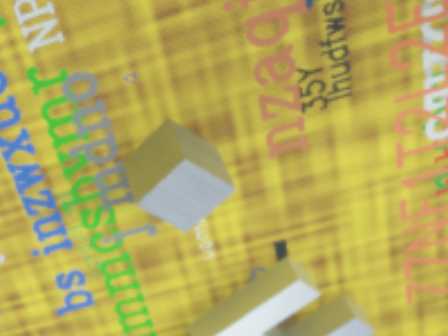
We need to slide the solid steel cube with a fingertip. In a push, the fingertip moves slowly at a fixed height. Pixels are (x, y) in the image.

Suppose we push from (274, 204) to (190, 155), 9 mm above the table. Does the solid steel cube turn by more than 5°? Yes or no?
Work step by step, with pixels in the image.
In the image, it goes mostly left.
The center of mass is at (177, 175). Projected to the push's height, it's at (175, 171).
The push's line passes above the center of mass.
Pushing left, above the center of mass, turns it counterclockwise.
Answer: Yes
